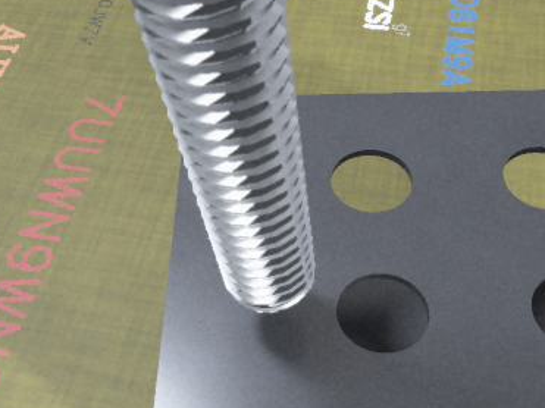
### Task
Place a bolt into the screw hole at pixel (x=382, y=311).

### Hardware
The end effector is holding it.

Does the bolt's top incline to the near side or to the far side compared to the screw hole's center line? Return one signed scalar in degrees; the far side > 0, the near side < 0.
1
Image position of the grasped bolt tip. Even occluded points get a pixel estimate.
(270, 276)
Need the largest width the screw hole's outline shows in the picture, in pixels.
93
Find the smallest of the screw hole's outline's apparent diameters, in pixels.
79
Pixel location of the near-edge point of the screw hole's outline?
(380, 352)
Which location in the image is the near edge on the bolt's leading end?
(265, 312)
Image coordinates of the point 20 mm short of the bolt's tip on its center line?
(253, 199)
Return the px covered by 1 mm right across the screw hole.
5.4
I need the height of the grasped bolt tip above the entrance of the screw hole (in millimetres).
12.1
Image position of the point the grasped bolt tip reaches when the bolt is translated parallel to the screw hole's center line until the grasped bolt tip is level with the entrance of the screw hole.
(272, 311)
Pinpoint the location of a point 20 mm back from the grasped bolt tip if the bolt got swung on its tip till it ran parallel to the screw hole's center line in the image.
(266, 201)
